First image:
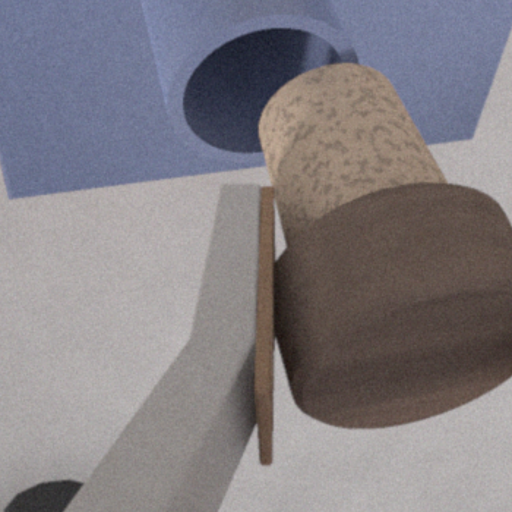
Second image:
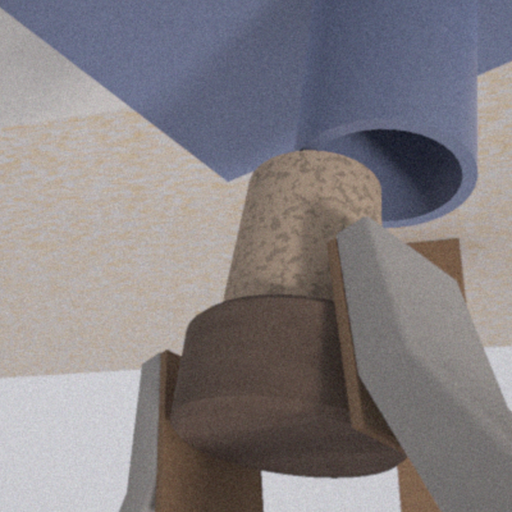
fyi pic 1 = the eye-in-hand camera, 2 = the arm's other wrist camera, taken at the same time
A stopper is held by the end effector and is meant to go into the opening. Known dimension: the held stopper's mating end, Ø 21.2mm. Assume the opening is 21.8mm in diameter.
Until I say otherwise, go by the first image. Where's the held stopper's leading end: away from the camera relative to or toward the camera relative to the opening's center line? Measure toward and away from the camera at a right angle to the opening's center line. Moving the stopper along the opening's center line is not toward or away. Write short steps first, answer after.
The first image: tip at [328, 118], opening at [265, 94]
The second image: tip at [314, 191], opening at [381, 179]
Let g be the gap along the axis, d the offset away from the first image's camera, and s the offset to the right in the first image
s ≈ 6.7 mm
In the first image it looks 5.7 mm out along the axis: 0.71 g + 0.7 d - 0.03 s = 5.7
In the second image it looks 2.1 mm out along the axis: 0.8 g - 0.35 d + 0.48 s = 2.1
Solving: g = 1.6 mm, d = 6.8 mm
So: Away
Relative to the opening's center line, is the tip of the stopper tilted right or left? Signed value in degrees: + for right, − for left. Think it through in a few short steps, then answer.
Tip at [328, 118]
30 mm back along its center line: [400, 301]
If it were straight, that would be at [400, 301]
The difference has a component of 0.0 px right
At about 8.81 px/mm, that's 0.0 / 8.81 = 0.0 mm
Its tail end leans asin(0.0 / 30) = 0° that way
So: 0
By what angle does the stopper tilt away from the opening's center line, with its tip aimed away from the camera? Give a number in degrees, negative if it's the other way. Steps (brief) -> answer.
If it were straight, the stopper would be seen about 48° from end-on
It's seen about 48° from end-on
Its tail end leans 48 - 48 = 0°
So: 0
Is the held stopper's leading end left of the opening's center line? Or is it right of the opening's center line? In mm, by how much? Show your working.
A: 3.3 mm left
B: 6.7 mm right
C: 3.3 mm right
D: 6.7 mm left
Tip at [328, 118], opening at [265, 94]
Gap along the axis ≈ 1.5 mm
Pushed straight in, it lands at [324, 110]
Its miss has a component of 50.4 px right
Scale that way ≈ 7.52 px/mm
Offset = 50.4 / 7.52 = 6.7 mm
So: B
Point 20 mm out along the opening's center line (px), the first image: [305, 211]
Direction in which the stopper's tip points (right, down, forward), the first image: [-0.24, -0.75, 0.62]
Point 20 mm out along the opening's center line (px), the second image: [373, 302]
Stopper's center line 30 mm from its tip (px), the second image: [293, 382]
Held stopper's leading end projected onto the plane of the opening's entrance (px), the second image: [315, 183]
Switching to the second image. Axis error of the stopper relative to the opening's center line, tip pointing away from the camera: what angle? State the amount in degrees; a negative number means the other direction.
0
